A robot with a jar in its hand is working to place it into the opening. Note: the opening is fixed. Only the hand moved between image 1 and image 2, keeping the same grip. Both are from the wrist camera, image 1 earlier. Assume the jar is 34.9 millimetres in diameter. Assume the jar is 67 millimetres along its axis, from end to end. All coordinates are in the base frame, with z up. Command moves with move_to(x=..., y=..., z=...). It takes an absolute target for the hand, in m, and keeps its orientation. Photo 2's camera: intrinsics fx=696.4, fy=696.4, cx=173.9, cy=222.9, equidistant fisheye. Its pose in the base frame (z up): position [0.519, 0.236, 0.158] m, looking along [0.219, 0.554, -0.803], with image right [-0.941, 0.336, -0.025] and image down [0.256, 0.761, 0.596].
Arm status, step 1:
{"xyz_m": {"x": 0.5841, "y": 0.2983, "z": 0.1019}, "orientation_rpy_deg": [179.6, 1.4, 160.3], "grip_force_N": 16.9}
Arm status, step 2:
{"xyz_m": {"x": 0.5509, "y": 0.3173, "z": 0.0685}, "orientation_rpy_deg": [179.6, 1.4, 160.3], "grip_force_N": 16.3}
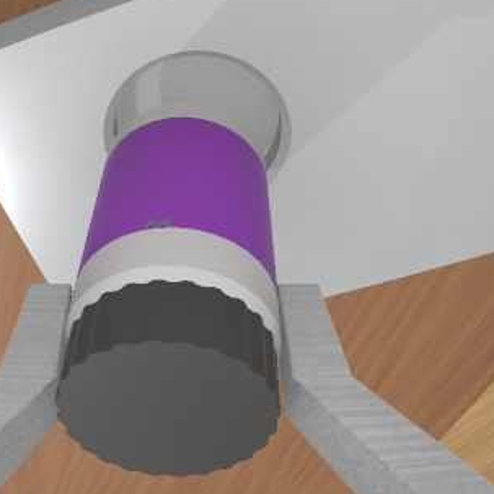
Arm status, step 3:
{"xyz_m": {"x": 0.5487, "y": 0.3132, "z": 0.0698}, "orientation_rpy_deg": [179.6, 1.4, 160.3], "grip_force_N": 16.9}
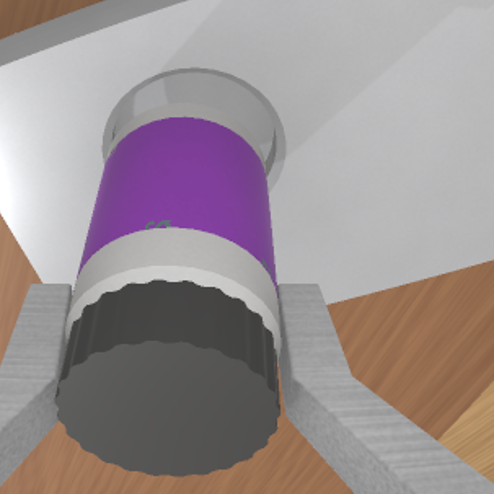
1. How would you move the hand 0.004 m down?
move_to(x=0.5487, y=0.3132, z=0.0658)

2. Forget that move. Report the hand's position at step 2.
{"x": 0.5509, "y": 0.3173, "z": 0.0685}
